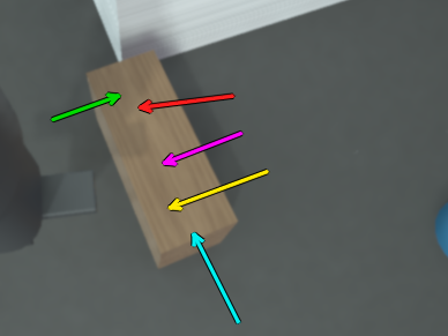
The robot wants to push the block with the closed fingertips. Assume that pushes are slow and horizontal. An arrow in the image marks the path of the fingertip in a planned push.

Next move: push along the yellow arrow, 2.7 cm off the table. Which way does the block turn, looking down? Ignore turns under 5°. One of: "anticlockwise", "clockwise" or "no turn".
clockwise
